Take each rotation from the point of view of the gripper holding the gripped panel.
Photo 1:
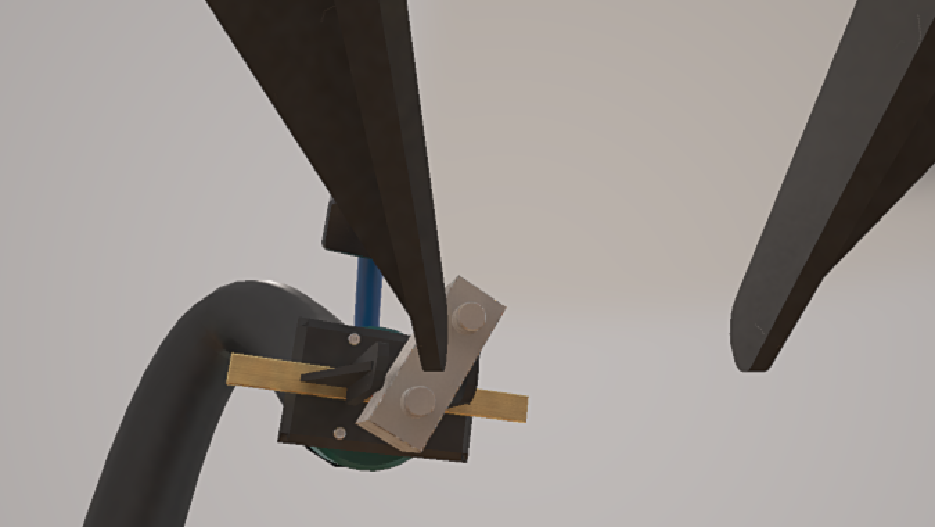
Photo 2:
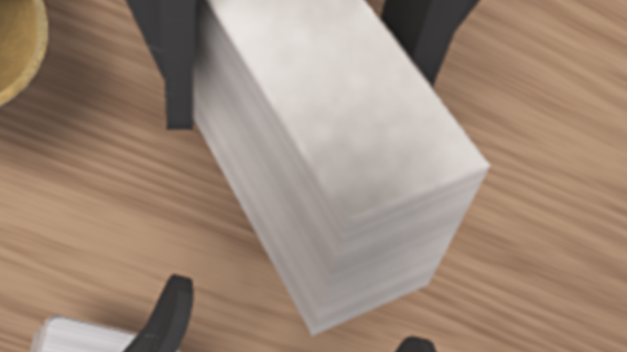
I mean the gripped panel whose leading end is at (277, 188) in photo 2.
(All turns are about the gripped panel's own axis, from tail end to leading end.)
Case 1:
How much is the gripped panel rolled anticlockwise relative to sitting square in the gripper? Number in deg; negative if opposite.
24
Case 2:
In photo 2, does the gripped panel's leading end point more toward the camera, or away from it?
away
